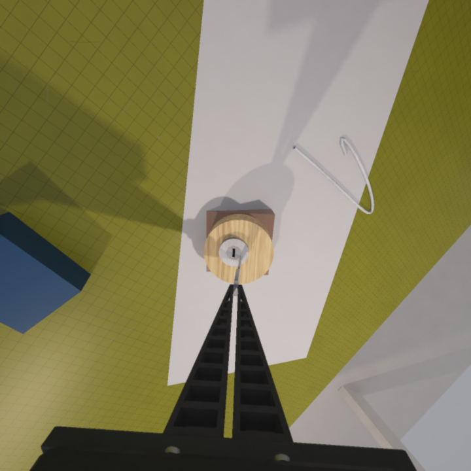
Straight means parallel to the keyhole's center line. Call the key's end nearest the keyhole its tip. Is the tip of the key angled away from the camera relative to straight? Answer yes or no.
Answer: no

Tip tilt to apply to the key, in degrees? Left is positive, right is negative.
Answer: +5°

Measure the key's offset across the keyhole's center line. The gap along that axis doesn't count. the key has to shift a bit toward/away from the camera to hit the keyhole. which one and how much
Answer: toward, 4.6 mm

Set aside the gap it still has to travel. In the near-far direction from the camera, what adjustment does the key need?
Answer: Move it nearer the camera.

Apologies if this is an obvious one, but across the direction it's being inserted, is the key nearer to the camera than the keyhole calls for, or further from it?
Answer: further

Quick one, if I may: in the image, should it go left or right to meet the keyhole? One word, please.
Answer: left
